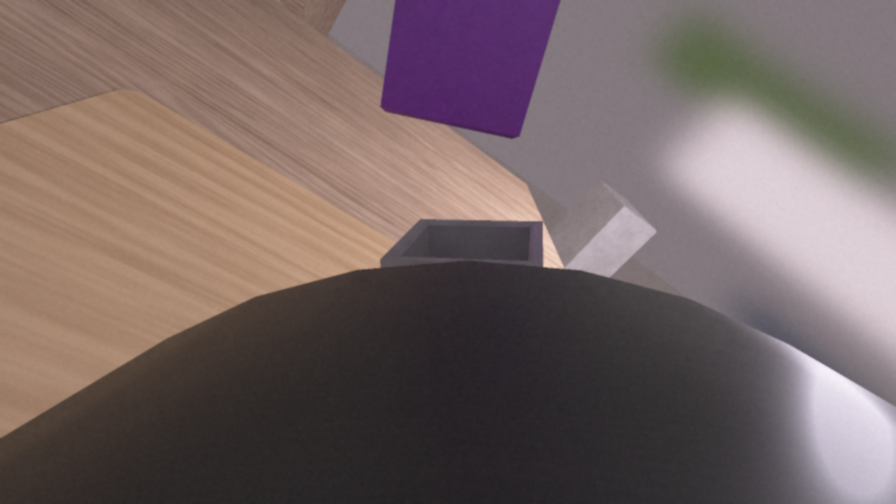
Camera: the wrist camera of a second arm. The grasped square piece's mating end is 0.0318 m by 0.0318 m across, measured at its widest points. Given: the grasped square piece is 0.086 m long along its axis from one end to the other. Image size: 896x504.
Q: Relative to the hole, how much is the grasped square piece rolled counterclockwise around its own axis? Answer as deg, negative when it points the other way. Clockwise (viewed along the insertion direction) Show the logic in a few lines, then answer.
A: Across its leading end, its midline runs from [390, 98] to [503, 122]
Matched to the hole, that would run from [393, 95] to [503, 126]
So it's rolled about 14° counterclockwise
So: 14

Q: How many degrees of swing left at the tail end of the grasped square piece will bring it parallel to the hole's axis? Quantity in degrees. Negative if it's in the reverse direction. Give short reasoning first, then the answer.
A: Leading end at [447, 110]
20 mm back along its center line: [466, 24]
If it were straight, that would be at [444, 23]
The difference has a component of 21.2 px right
At about 4.23 px/mm, that's 21.2 / 4.23 = 5.0 mm
Its tail end leans asin(5.0 / 20) = 14° that way, so its leading end points left
So: 14

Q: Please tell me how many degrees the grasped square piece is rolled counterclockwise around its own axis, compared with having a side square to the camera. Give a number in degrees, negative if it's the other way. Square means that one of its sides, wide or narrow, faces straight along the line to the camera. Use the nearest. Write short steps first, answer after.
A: Across its leading end, its midline runs from [390, 98] to [503, 122]
Square to the camera, that would run from [390, 97] to [503, 124]
So it's rolled about 5° counterclockwise
So: 5

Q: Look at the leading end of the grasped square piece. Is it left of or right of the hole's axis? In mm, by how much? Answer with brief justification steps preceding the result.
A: Leading end at [447, 110], hole at [470, 238]
Gap along the axis ≈ 33.8 mm
Pushed straight in, it lands at [451, 237]
Its miss has a component of 19.2 px left
Scale that way ≈ 3.6 px/mm
Offset = 19.2 / 3.6 = 5.3 mm
So: 5.3 mm left

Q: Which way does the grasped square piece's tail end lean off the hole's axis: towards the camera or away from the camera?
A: towards
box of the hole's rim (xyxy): [398, 221, 530, 259]
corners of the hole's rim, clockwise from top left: [428, 221], [530, 224], [528, 259], [398, 255]
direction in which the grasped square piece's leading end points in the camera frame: [-0.22, 0.85, 0.48]
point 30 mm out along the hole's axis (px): [469, 125]
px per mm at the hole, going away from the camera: 1.1
